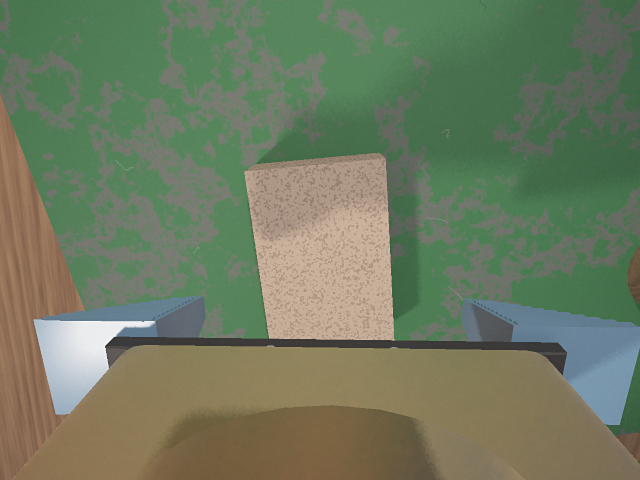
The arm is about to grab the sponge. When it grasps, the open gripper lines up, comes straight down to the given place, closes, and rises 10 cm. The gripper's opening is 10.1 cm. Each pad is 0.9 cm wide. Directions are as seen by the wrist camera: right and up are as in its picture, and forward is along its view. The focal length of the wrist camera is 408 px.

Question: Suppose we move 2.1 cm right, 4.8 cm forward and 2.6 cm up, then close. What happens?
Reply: A finger hits the sponge on the way in.

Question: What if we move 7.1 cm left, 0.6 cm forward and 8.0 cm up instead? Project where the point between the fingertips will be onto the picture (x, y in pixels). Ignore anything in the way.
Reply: (157, 108)

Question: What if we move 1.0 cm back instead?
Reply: (333, 312)

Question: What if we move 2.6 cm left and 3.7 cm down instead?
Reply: (266, 401)

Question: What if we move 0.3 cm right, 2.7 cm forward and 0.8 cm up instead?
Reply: (336, 281)
